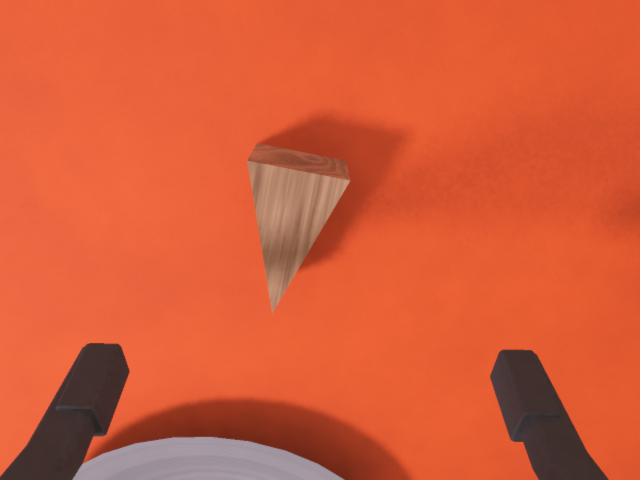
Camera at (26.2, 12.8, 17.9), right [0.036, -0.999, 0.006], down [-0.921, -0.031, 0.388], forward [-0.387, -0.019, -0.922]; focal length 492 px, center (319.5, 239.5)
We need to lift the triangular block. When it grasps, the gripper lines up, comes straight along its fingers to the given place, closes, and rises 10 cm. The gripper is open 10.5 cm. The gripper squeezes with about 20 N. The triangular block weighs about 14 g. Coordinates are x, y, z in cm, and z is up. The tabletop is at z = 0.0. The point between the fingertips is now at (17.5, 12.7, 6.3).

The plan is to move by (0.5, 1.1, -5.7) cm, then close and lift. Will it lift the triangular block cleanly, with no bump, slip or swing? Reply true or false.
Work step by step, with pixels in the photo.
Open fingertips: (148, 256) and (418, 261)
Their height above the table: 0.6 cm
Way in: clear.
The fingers overlap it by 2.3 cm from their tips.
Width at the pads: 1.0 cm
Once gripped, the pads press on it about 15° from head-on.
Weight: about 14 g
Center of mass: (291, 208)
The pads can hold that.
Answer: true
